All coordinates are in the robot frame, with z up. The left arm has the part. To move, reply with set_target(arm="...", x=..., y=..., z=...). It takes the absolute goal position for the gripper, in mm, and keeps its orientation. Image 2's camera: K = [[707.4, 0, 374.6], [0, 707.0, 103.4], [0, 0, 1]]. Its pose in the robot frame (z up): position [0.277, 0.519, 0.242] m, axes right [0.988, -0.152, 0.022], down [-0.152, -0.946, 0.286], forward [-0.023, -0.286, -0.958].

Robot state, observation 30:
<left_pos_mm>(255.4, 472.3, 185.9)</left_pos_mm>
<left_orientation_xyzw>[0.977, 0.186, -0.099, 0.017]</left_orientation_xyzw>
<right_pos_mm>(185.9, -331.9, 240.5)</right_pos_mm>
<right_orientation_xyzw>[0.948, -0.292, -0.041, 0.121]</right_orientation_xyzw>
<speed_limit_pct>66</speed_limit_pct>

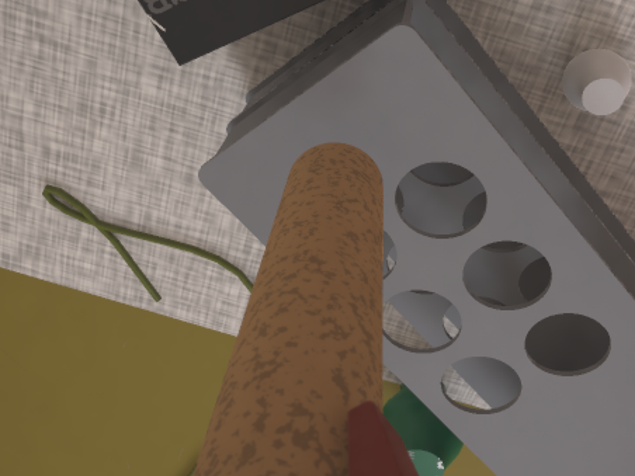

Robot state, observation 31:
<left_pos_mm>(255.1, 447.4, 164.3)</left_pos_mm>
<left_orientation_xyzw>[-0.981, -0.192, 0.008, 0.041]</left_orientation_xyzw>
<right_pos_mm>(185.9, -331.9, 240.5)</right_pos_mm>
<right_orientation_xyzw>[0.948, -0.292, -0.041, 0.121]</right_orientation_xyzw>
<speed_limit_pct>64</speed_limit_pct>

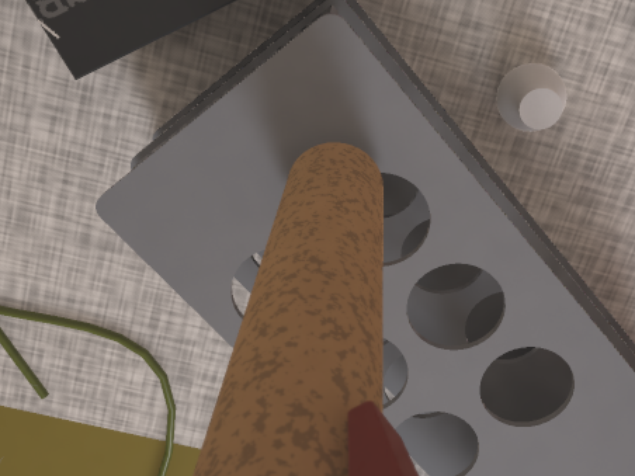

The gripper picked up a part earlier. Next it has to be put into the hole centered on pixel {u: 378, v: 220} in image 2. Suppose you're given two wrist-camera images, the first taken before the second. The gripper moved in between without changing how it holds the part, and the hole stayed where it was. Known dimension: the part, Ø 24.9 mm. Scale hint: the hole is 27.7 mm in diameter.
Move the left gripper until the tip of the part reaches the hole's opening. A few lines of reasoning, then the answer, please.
Now at (255.1, 447.4, 164.3)
Move by (9.6, -12.4, -2.4)
x: 255.1 + 9.6 = 264.7
y: 447.4 - 12.4 = 435.0
z: 164.3 - 2.4 = 161.9
Final answer: set_target(arm="left", x=264.7, y=435.0, z=161.9)
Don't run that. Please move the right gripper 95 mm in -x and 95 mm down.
set_target(arm="right", x=90.9, y=-331.9, z=145.5)
